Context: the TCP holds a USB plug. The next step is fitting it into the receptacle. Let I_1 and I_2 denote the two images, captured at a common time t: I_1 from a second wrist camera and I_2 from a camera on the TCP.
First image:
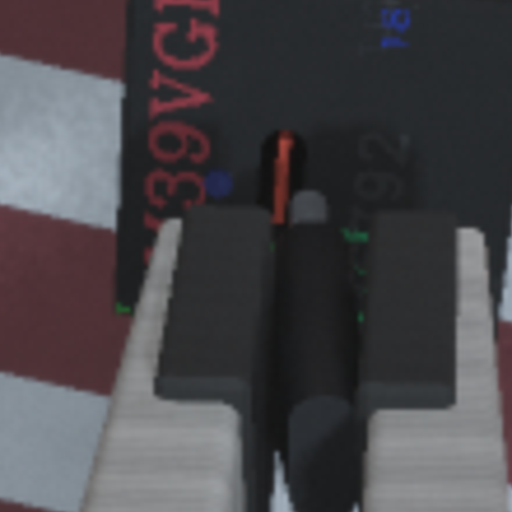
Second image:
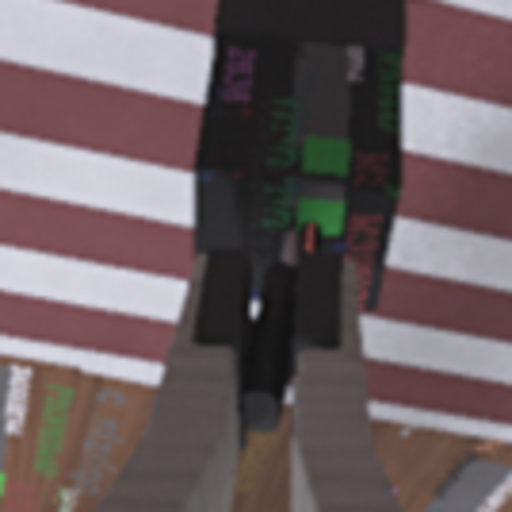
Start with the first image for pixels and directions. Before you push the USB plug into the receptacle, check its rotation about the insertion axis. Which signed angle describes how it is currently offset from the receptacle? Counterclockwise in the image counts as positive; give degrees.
+5°

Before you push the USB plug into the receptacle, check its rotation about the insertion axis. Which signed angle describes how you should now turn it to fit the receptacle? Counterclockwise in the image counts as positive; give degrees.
-5°

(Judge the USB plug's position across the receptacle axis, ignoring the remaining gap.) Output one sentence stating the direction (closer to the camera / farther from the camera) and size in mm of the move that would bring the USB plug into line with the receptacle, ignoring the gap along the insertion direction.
Move it 2 mm closer to the camera.

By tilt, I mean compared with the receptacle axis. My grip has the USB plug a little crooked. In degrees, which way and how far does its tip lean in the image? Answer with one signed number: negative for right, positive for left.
5°

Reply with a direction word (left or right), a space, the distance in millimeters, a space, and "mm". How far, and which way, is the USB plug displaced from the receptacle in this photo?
right 2 mm
